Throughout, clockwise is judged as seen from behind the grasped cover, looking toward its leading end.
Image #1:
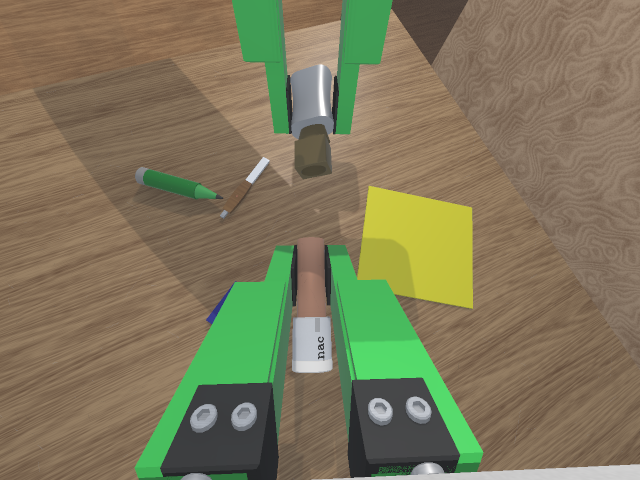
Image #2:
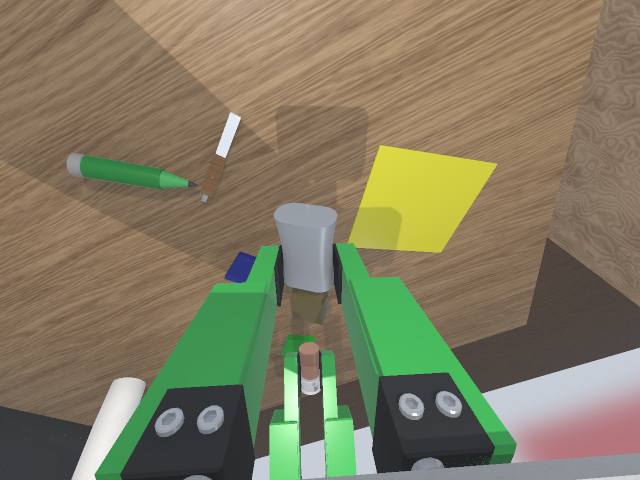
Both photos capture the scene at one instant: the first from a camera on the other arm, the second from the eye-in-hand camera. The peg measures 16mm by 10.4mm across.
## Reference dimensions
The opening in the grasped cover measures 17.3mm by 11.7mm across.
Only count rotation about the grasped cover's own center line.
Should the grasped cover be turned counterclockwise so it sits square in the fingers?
yes

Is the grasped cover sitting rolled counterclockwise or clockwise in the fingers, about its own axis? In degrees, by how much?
clockwise, 19.0°

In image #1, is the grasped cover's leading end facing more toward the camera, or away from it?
toward
